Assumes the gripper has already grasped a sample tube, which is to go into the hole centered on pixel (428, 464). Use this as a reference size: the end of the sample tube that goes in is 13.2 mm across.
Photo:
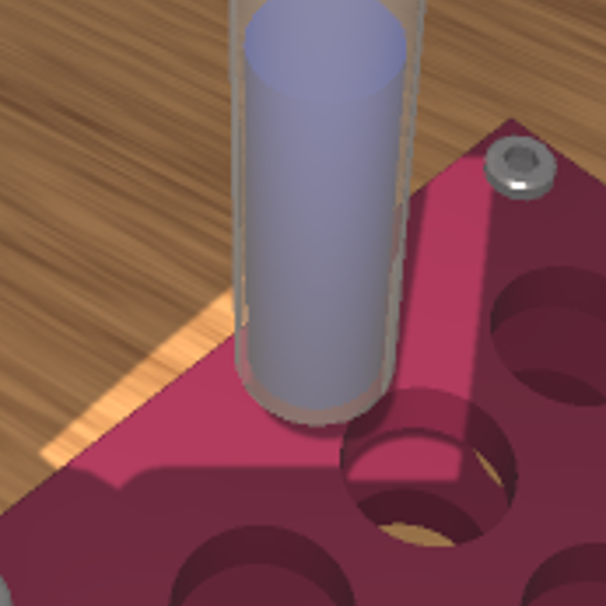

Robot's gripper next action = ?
Shift the sample tube 10 mm to the right. Then guide it straight in.
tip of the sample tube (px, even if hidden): (314,361)
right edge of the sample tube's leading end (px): (385,371)
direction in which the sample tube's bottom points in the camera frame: [0.04, 0.76, 0.65]
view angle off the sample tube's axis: 34°
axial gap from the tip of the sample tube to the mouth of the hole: 12 mm
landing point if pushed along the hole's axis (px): (307,439)
